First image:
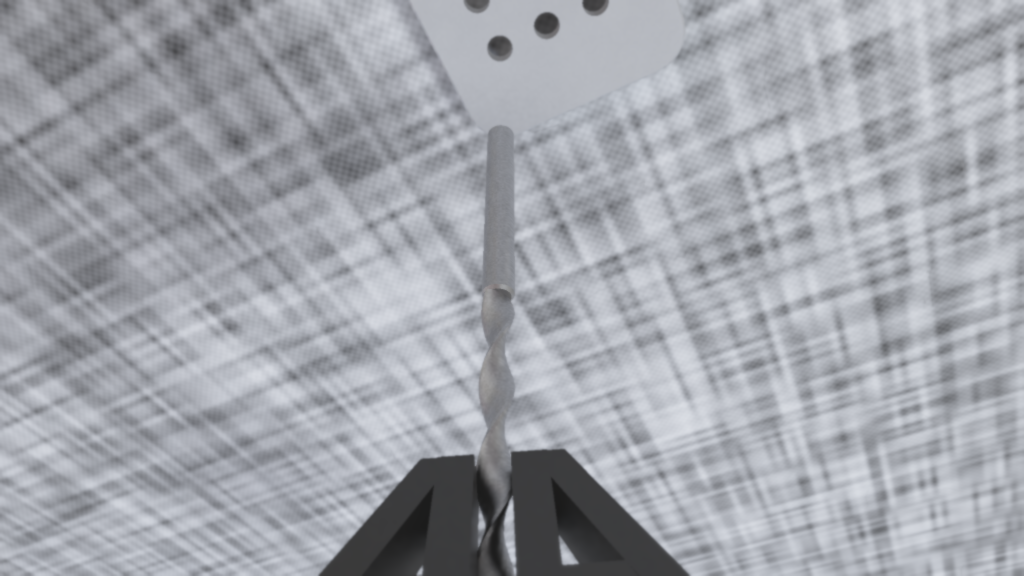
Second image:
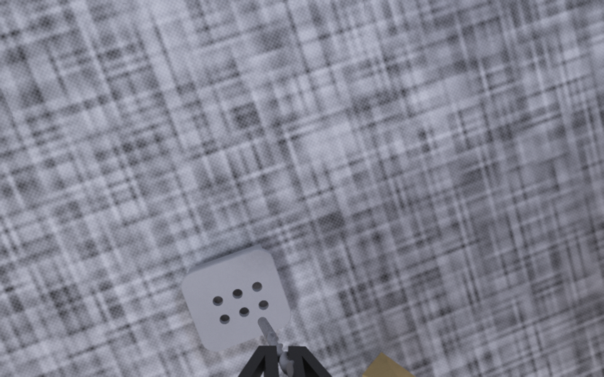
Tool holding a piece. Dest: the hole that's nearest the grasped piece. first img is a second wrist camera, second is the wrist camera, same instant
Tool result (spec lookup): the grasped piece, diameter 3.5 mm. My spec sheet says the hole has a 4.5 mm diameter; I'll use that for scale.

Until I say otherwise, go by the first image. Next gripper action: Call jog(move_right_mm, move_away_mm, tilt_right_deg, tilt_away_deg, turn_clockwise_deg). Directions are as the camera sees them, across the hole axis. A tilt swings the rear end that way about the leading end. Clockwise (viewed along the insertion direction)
jog(0.0, -0.1, 1, -14, 0)
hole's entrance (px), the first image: [499, 48]
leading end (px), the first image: [500, 134]
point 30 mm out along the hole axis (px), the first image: [500, 114]
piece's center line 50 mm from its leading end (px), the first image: [494, 521]
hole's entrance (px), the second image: [257, 286]
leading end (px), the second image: [262, 321]
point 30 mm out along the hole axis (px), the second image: [261, 314]
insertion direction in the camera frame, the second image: [-0.15, -0.13, 0.98]
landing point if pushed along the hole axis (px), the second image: [257, 286]
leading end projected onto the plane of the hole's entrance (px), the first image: [500, 49]
